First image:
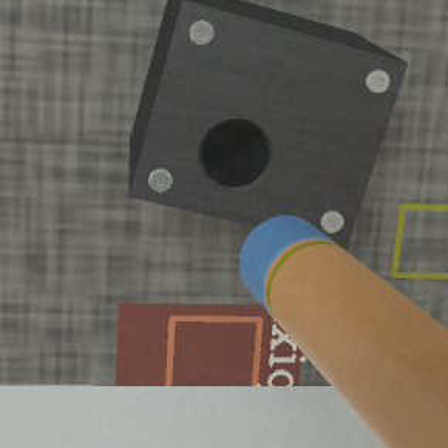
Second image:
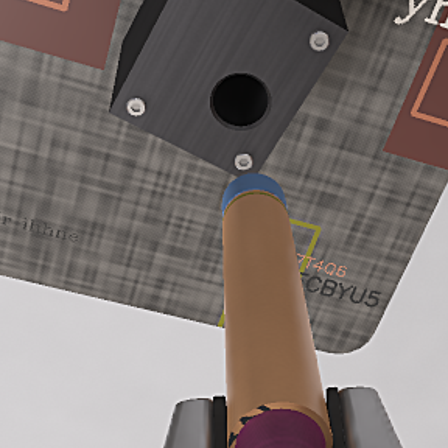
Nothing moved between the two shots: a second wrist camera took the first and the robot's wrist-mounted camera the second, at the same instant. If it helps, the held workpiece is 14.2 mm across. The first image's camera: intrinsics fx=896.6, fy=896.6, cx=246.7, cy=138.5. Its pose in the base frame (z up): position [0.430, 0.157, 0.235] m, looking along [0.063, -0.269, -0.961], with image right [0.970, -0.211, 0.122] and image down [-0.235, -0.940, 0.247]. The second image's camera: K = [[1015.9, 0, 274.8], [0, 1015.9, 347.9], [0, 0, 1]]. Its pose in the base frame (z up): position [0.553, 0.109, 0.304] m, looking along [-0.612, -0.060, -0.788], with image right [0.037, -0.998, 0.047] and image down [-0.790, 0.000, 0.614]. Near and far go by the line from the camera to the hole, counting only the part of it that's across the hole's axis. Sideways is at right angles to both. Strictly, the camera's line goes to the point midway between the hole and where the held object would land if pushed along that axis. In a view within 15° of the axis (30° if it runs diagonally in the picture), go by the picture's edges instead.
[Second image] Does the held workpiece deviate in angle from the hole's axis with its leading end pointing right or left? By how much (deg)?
1 degree left
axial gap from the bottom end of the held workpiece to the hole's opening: 5.45 cm
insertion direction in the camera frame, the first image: [-0.12, -0.25, 0.96]
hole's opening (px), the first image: [235, 155]
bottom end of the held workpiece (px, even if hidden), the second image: [253, 202]
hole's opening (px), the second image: [240, 102]
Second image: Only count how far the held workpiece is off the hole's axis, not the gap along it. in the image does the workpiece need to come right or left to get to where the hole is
left
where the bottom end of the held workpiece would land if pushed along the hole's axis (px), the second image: [247, 100]
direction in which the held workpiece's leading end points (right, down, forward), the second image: [-0.05, -0.45, 0.89]
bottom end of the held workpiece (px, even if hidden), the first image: [280, 257]
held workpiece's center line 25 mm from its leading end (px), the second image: [258, 242]
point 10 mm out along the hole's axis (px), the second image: [241, 118]
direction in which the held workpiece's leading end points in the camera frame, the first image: [-0.31, -0.20, 0.93]
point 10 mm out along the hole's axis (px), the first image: [241, 168]
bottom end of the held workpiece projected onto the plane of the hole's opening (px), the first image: [240, 162]
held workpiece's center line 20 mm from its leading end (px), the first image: [329, 304]
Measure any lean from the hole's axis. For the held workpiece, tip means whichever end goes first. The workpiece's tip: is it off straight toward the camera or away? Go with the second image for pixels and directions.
Away, by 11°.
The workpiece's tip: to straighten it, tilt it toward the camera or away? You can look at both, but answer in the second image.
Toward, by 11°.
